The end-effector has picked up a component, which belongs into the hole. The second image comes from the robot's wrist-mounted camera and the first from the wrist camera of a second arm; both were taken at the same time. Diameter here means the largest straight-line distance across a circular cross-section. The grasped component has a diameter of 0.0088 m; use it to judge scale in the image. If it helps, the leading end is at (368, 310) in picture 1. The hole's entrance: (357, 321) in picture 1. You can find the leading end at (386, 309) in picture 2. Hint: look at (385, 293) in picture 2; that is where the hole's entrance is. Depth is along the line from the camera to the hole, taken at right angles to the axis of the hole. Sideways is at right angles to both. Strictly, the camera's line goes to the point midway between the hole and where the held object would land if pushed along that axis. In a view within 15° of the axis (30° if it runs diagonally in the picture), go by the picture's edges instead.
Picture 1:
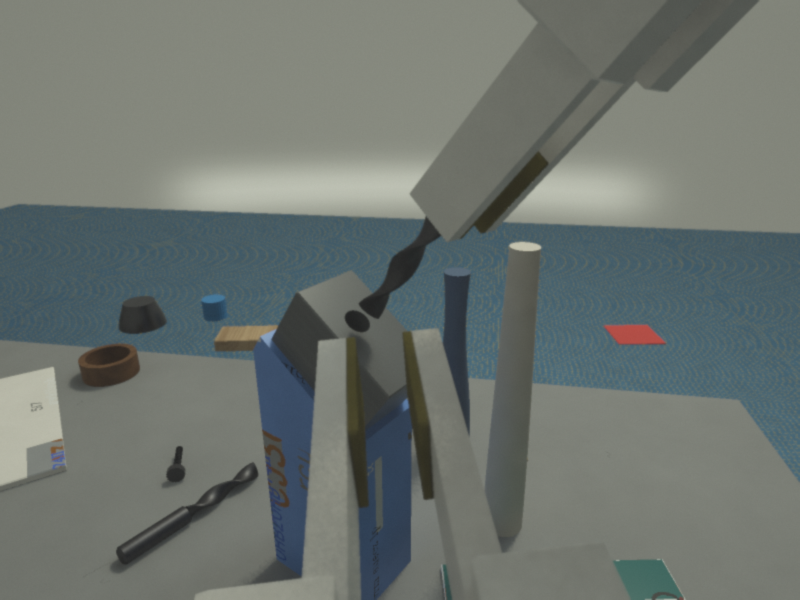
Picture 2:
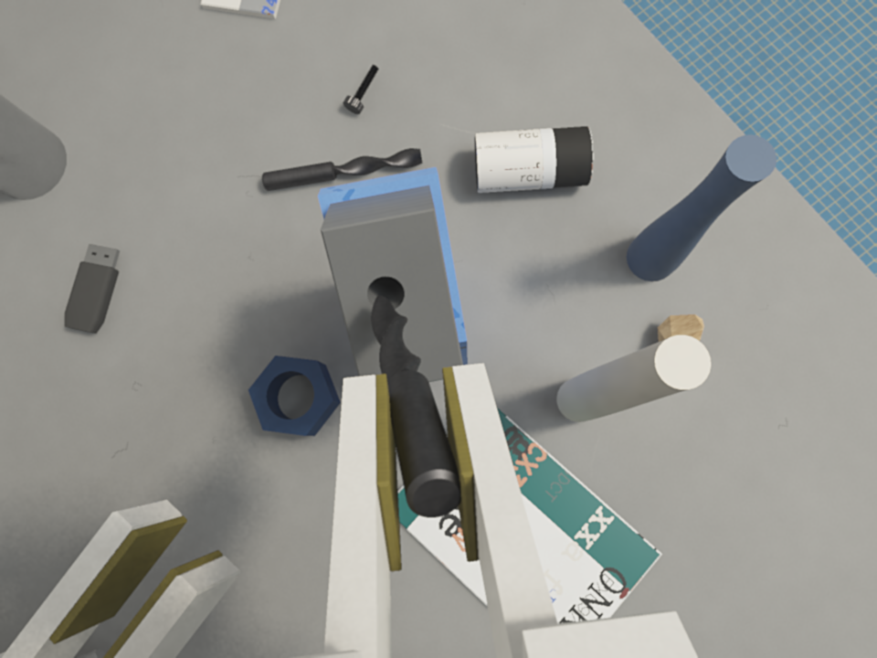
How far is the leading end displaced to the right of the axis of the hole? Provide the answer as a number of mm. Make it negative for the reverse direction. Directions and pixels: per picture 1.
1.3
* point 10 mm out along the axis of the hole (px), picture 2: (385, 308)
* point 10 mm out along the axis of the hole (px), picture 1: (369, 303)

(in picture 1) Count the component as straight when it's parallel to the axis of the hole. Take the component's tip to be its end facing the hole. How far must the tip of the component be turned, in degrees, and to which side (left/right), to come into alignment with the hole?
2 degrees, right
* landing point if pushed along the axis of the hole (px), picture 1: (359, 324)
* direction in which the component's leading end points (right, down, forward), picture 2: [-0.17, -0.40, 0.90]
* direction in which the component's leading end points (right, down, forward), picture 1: [-0.53, 0.66, 0.53]
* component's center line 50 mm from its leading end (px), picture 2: (413, 411)
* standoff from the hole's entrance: 7.5 mm
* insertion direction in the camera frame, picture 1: [-0.46, 0.64, 0.62]
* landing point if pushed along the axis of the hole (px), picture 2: (386, 298)
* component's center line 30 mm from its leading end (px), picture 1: (416, 248)

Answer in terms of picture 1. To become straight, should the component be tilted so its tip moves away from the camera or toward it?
It should be tilted so its tip moves away from the camera.

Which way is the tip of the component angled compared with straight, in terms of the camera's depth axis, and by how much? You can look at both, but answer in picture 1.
Toward the camera, 6°

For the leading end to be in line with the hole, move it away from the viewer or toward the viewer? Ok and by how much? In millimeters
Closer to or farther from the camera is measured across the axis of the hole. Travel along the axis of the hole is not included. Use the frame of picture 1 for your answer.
away, 0.6 mm

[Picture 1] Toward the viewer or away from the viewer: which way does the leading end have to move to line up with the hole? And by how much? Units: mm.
away, 0.6 mm
